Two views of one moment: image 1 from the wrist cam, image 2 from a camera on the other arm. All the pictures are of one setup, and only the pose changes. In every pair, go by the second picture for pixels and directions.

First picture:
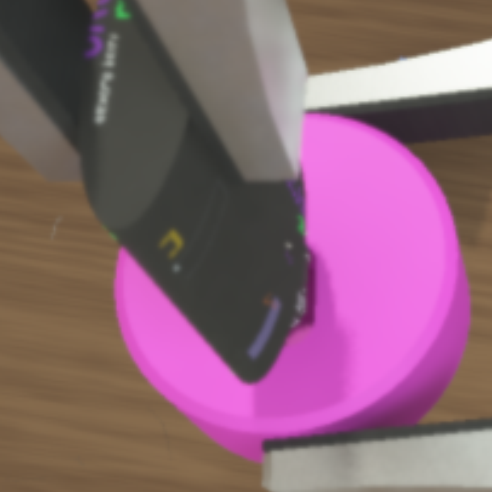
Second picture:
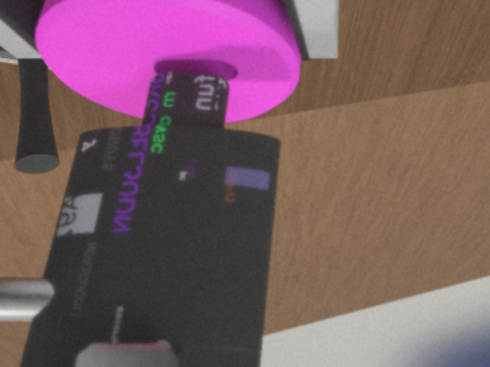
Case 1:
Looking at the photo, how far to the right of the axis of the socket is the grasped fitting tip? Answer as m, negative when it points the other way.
-0.001

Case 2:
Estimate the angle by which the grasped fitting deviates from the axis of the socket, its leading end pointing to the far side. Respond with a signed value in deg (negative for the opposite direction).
0

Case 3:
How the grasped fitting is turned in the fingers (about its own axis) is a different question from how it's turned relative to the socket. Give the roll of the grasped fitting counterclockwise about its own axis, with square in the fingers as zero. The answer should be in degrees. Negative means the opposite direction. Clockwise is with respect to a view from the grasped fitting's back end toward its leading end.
0

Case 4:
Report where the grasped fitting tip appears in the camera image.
[191, 82]

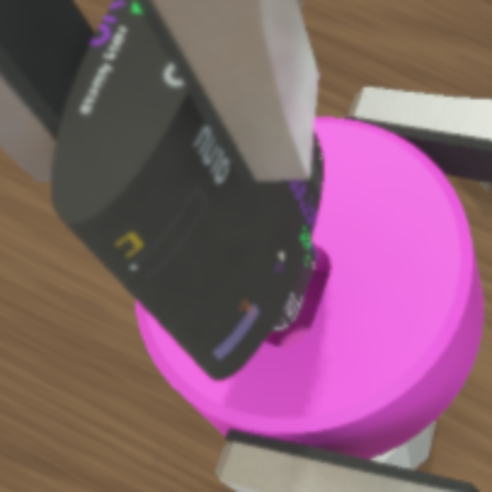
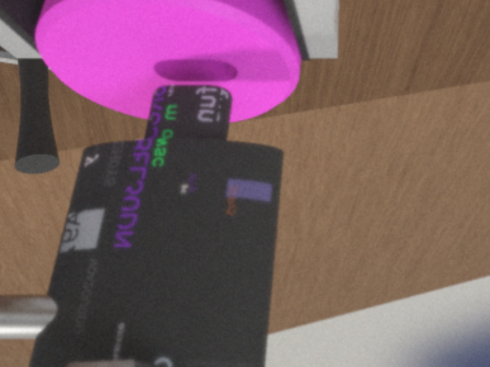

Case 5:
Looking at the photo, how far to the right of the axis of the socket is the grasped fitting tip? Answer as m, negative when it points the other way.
0.000

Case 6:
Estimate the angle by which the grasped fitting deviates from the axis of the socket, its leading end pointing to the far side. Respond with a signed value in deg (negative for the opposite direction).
0

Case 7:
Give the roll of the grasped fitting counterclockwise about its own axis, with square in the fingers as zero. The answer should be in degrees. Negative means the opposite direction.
-15

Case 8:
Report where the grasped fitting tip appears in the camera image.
[193, 93]
